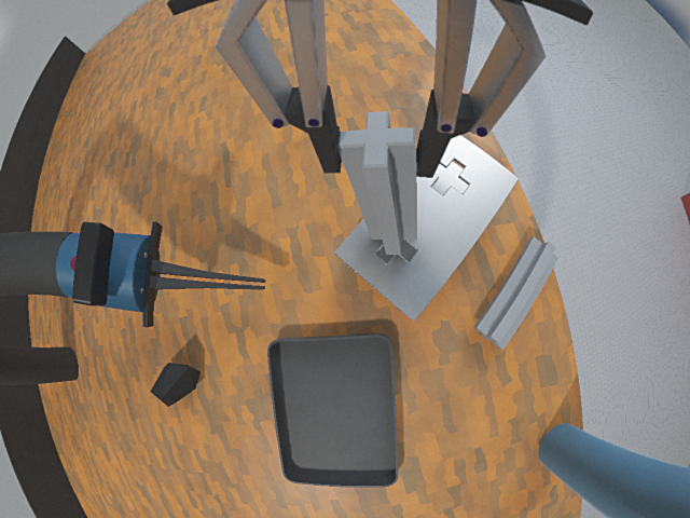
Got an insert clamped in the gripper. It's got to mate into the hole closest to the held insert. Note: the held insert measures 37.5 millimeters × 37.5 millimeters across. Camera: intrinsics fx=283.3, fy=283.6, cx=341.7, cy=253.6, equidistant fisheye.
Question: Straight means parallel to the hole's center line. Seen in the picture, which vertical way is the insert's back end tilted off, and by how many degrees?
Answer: Up, 10.0°

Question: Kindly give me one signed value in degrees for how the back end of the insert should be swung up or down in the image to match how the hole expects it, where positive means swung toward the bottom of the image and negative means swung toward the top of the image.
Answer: +10.0°

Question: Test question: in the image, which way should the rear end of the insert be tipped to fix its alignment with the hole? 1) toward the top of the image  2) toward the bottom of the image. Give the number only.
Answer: 2

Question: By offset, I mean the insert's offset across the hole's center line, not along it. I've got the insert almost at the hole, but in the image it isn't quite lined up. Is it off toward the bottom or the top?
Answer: top

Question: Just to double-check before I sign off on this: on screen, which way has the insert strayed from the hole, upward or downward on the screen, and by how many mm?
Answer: Upward, 4.3 mm

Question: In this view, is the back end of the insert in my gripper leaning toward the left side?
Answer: Yes

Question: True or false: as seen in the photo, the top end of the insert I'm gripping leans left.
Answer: True

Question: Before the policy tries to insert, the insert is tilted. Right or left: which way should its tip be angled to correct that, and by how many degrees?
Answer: Left, 4.1 degrees
